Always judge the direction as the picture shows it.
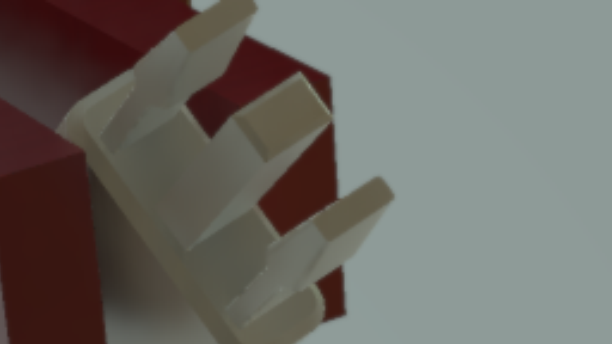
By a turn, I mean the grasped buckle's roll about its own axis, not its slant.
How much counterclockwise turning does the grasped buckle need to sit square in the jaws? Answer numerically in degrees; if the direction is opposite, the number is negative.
-15
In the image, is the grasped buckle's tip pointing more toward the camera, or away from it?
Toward
